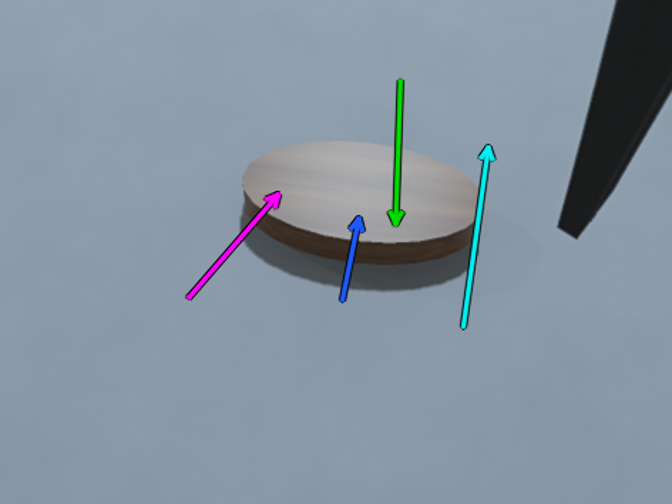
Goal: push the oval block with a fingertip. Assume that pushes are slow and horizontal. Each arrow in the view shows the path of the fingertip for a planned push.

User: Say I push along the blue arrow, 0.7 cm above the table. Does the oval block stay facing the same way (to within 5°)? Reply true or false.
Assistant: true
